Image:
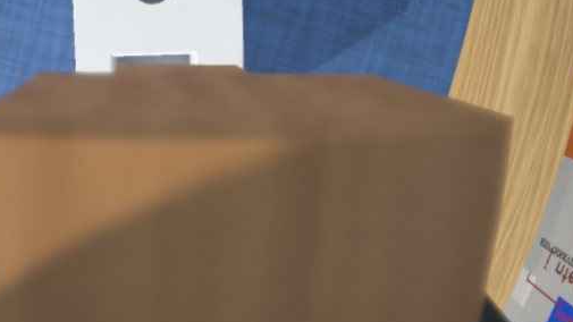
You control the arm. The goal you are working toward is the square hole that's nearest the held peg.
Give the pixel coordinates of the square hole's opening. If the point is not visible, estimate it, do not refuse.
[155, 95]

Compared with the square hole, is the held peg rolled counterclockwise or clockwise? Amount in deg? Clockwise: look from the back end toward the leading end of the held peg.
Clockwise, 2°

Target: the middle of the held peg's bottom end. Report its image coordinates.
[176, 121]

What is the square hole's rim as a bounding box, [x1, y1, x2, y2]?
[113, 54, 195, 135]

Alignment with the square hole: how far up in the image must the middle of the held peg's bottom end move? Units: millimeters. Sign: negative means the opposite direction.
-5.7

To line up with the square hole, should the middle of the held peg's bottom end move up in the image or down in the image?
Down

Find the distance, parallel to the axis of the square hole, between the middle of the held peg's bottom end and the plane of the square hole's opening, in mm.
Unclear from nearly end-on: about 62 to 83 mm. A side view would settle it.

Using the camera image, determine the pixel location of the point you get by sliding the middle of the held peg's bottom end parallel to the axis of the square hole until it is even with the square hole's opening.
[164, 79]

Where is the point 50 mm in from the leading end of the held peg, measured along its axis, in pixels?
[192, 181]

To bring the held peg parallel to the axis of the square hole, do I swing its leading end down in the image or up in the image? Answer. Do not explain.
Up
